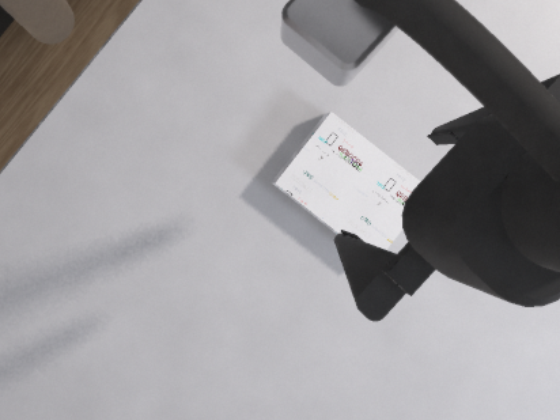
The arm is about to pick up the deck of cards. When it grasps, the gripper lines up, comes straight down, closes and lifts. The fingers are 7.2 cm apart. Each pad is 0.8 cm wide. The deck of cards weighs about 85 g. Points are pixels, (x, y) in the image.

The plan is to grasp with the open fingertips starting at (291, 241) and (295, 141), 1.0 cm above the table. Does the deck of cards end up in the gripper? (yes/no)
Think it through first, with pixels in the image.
Way in: clear.
The fingers overlap it by 0.8 cm from their tips.
They meet a corner or a slope.
That's too steep for friction to hold.
Answer: no
